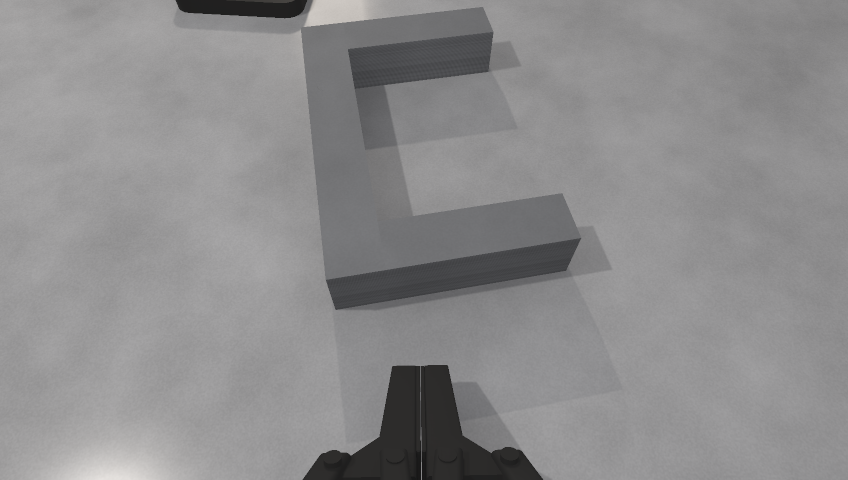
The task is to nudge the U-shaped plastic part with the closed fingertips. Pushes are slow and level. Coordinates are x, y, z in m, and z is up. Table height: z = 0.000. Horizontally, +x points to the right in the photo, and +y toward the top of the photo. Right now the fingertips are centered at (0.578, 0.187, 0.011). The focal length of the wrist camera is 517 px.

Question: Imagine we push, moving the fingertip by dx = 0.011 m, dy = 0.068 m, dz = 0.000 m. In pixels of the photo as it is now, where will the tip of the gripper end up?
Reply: (449, 211)

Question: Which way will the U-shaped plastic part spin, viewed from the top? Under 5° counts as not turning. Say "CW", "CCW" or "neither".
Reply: CCW
